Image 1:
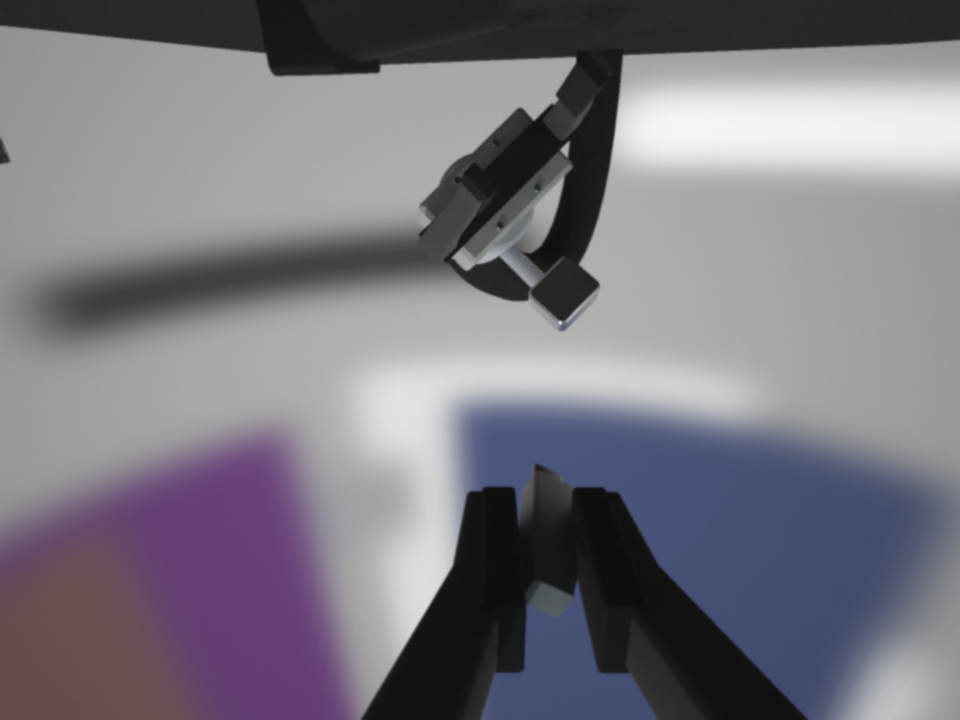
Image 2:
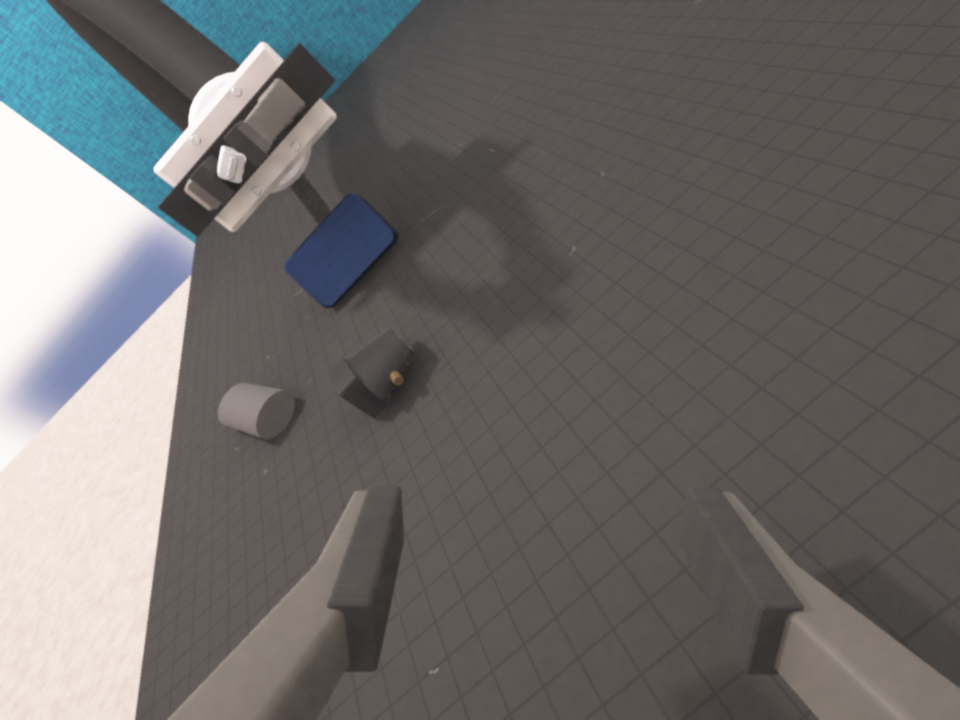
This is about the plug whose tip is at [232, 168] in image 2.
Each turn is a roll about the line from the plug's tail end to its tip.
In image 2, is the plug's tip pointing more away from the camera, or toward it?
Toward
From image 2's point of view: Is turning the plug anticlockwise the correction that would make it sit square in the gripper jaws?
No
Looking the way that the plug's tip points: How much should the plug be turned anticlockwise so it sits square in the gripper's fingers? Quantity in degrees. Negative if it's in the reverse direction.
+26
